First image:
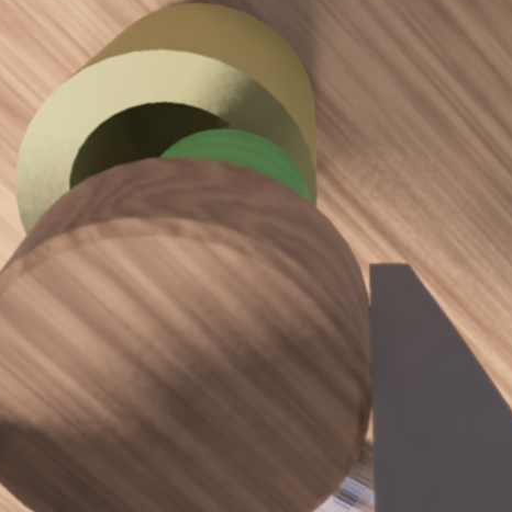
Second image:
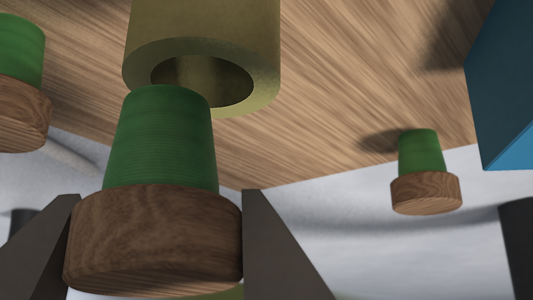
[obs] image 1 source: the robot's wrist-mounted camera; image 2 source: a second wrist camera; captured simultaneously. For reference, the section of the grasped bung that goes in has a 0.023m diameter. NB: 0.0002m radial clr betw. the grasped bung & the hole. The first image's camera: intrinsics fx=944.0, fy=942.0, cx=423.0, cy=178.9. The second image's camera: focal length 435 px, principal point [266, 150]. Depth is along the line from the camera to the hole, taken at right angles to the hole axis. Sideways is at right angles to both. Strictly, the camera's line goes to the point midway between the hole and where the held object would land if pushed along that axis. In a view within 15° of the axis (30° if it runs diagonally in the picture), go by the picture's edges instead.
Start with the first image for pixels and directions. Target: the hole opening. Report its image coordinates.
[169, 195]
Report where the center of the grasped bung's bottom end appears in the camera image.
[228, 206]
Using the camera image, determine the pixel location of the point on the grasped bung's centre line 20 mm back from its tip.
[201, 292]
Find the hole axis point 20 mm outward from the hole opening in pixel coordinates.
[141, 260]
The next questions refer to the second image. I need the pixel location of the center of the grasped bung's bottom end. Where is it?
[167, 108]
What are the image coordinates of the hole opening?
[202, 84]
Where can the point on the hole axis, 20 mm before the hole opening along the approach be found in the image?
[196, 167]
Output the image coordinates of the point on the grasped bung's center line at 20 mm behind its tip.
[162, 192]
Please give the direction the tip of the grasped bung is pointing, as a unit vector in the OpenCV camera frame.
[-0.05, -0.89, 0.44]
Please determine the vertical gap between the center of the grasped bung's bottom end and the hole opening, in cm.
0.62
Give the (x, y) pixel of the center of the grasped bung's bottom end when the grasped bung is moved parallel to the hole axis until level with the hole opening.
[169, 84]
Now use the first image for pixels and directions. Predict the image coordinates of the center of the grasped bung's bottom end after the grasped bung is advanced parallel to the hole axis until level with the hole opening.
[232, 188]
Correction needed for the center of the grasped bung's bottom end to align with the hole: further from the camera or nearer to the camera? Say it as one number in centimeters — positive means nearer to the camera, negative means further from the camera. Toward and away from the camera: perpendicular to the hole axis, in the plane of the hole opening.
-0.32
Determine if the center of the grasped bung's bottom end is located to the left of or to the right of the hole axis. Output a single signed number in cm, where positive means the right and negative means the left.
0.68
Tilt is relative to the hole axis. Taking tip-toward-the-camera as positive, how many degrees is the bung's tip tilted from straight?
5 degrees
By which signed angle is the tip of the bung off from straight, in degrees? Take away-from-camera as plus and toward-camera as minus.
-5°
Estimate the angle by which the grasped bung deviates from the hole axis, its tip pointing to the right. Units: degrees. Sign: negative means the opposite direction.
1
